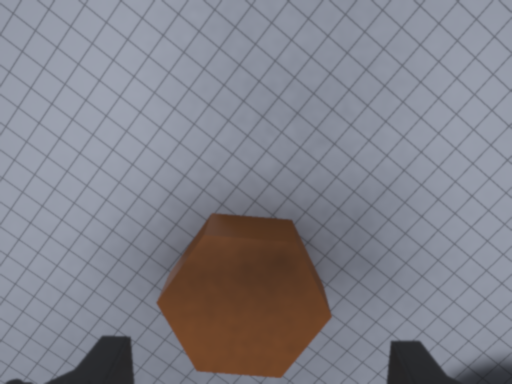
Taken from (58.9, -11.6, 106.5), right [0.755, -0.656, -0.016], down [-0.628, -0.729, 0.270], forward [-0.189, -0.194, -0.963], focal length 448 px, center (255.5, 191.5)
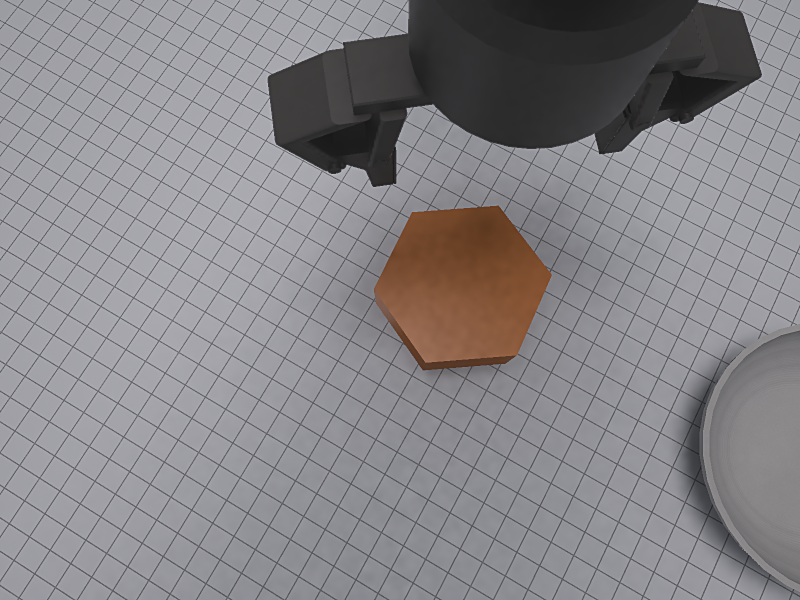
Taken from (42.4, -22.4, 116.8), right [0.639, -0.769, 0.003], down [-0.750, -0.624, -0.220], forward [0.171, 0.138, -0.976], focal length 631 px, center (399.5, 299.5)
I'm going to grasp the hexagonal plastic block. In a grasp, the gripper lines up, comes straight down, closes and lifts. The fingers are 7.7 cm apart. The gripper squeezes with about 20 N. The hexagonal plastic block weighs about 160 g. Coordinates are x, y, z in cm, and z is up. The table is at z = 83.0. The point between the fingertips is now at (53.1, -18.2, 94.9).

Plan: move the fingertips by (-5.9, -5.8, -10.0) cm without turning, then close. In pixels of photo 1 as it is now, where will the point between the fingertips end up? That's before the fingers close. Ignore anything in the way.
(250, 376)

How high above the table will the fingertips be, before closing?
1.9 cm

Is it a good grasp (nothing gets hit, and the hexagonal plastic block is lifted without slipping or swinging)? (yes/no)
no

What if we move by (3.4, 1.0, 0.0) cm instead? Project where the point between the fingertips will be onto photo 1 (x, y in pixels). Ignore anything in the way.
(325, 278)

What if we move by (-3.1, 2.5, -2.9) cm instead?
(153, 317)

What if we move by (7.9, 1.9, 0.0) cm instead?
(443, 152)

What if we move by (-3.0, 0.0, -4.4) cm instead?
(205, 338)

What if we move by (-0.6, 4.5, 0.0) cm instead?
(141, 277)
